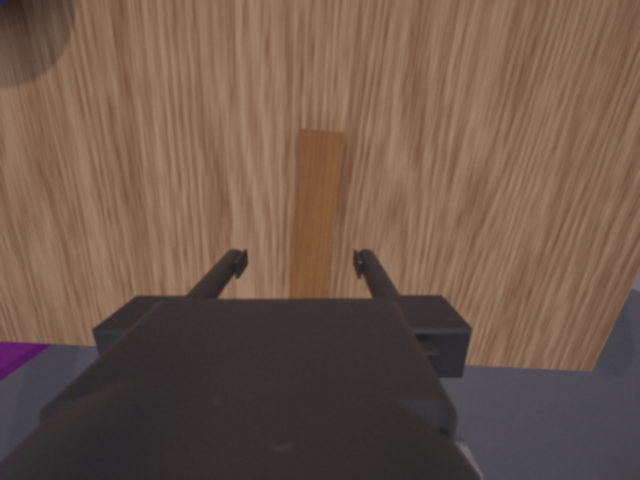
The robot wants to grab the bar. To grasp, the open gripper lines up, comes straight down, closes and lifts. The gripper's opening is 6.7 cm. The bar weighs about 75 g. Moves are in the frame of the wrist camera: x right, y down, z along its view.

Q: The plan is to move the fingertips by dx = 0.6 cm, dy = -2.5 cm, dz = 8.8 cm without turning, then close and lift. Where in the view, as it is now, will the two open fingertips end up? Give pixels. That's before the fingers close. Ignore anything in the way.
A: (278, 225) and (347, 225)

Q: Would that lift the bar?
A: Yes.

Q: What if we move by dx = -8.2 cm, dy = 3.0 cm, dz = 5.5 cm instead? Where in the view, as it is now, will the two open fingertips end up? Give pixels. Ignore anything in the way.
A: (169, 288) and (249, 288)

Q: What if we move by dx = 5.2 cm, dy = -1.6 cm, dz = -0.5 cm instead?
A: (329, 231) and (437, 231)
